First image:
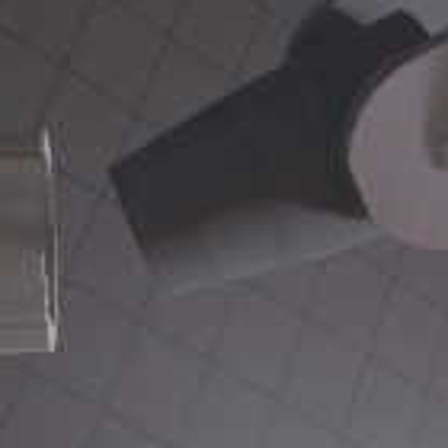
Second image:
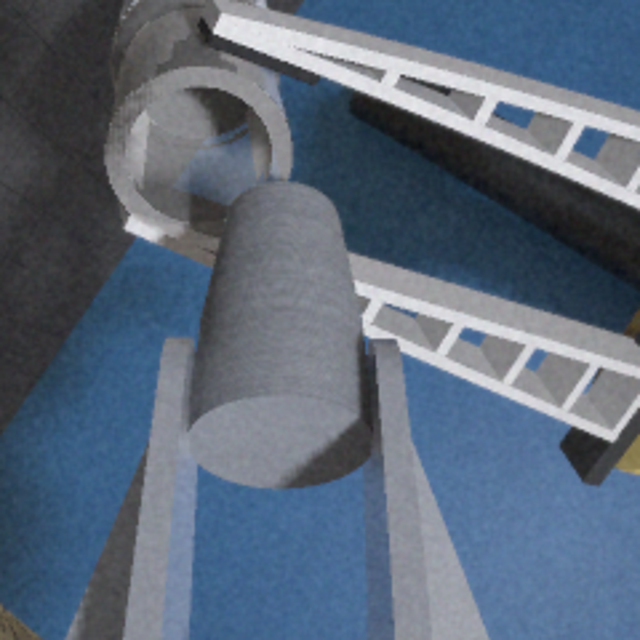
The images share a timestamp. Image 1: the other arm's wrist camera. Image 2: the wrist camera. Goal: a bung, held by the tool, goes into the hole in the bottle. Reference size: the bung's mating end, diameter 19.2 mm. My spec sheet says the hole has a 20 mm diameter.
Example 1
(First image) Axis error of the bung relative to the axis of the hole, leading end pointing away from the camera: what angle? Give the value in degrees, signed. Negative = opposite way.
5
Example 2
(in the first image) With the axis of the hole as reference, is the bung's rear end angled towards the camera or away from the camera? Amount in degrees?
5° towards
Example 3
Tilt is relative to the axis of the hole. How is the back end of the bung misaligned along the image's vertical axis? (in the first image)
Tilted up
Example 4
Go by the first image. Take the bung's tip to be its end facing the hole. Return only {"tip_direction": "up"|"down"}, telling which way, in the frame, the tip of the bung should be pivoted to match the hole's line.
{"tip_direction": "up"}
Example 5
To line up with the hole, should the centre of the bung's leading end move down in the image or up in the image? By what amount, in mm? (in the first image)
0.6 mm down
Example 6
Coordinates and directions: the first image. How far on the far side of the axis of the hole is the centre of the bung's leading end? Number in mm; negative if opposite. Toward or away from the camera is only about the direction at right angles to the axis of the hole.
-11.8
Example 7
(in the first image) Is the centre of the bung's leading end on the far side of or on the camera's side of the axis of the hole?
camera's side
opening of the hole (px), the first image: (49, 239)
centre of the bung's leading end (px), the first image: (136, 231)
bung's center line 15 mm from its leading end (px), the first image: (271, 174)
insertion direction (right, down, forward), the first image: [-0.99, 0.04, 0.12]
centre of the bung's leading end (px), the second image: (282, 221)
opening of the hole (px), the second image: (199, 156)
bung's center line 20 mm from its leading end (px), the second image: (281, 347)
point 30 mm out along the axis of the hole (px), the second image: (202, 259)
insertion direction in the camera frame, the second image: [-0.05, -0.45, 0.89]
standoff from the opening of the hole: 9.8 mm
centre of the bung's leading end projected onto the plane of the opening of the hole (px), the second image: (275, 191)
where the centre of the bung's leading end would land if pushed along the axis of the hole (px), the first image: (42, 233)
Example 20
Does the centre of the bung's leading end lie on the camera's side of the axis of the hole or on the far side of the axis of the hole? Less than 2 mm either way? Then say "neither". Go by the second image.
far side
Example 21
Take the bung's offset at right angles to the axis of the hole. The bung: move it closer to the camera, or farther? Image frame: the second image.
Closer
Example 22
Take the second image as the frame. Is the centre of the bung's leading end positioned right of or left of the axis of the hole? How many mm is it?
9.8 mm right
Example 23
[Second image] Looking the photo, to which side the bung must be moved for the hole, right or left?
Left
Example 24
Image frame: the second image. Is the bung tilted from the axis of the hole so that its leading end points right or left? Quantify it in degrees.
7° right
